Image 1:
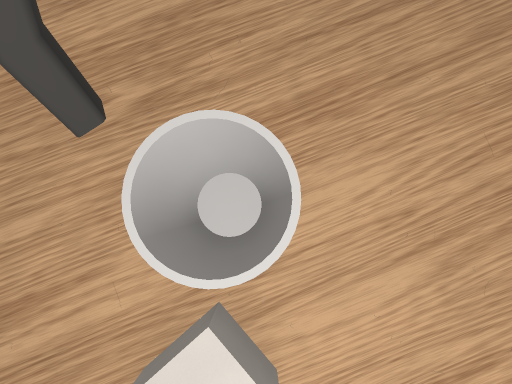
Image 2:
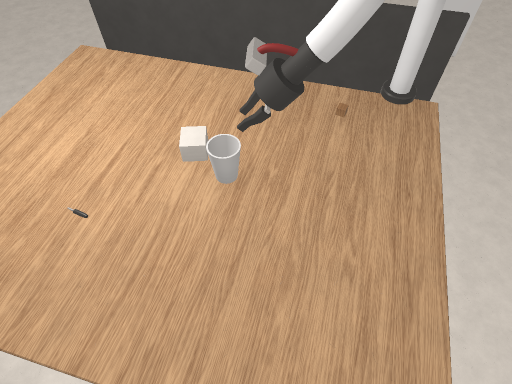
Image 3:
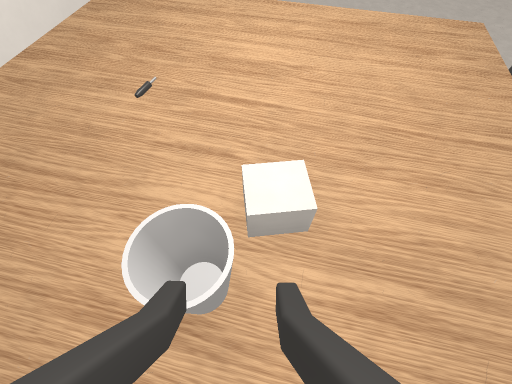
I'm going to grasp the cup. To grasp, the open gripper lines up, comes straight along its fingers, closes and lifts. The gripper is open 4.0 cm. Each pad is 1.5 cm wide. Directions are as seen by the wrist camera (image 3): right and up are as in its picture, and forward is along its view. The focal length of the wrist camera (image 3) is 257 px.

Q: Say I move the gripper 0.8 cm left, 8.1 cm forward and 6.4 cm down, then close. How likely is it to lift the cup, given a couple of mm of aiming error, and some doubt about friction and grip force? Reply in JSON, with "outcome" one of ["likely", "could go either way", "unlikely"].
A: {"outcome": "unlikely"}

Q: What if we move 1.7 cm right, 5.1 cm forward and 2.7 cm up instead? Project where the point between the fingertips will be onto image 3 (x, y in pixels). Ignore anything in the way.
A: (265, 223)

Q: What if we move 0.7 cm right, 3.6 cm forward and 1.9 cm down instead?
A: (249, 304)

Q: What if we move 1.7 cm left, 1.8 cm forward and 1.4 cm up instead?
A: (202, 257)

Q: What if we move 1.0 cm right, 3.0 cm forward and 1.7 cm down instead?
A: (253, 305)
